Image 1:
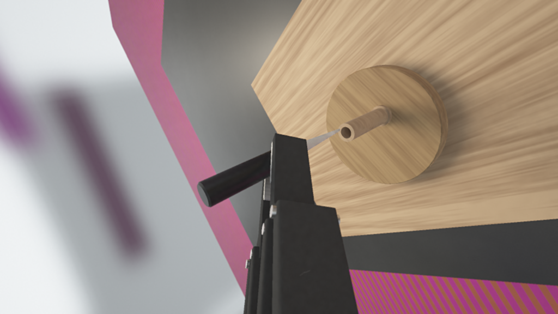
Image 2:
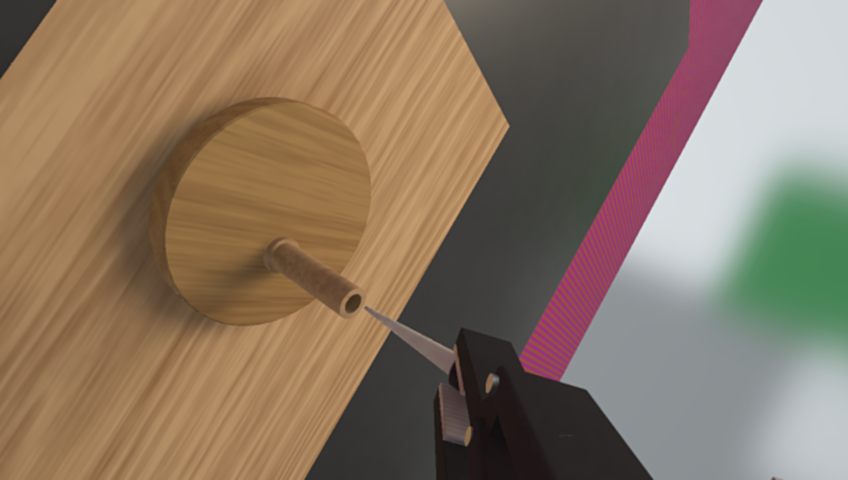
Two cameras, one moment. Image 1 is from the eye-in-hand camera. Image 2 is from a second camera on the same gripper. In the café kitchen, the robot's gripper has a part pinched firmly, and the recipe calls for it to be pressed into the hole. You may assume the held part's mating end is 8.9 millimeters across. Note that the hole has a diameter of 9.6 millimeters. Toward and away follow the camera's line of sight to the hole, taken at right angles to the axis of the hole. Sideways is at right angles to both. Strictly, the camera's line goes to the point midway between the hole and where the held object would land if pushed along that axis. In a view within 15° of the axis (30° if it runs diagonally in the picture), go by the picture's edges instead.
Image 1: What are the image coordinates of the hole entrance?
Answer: (345, 132)
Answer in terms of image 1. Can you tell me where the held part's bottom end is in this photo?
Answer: (339, 129)
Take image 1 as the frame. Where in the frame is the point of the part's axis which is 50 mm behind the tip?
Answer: (293, 152)
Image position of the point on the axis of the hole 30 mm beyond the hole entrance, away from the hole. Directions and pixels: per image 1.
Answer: (321, 144)
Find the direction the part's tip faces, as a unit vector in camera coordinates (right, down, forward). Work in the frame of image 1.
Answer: [0.75, -0.35, 0.56]
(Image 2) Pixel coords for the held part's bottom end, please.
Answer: (365, 307)
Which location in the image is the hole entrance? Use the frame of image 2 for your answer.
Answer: (353, 303)
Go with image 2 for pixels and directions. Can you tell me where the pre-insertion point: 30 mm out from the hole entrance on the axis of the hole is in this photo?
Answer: (402, 337)
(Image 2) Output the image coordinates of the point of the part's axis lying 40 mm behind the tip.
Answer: (434, 352)
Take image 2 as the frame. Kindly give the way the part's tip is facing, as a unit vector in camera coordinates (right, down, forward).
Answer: [-0.74, -0.35, 0.57]
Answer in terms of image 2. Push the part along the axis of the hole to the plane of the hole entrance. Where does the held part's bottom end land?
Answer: (360, 304)
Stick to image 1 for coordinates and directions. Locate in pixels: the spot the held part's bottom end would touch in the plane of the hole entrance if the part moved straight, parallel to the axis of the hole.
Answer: (342, 128)
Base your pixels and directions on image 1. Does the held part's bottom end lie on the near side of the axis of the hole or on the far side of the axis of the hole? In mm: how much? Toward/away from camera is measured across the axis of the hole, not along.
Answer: Far side, 2 mm
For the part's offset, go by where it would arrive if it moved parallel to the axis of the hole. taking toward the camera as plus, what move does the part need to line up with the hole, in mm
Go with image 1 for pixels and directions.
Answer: +2 mm
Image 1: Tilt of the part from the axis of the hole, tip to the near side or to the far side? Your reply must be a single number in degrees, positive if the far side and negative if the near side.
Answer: -1.1
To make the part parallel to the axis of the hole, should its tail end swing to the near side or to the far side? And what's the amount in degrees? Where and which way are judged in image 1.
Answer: Near side, 1.1°
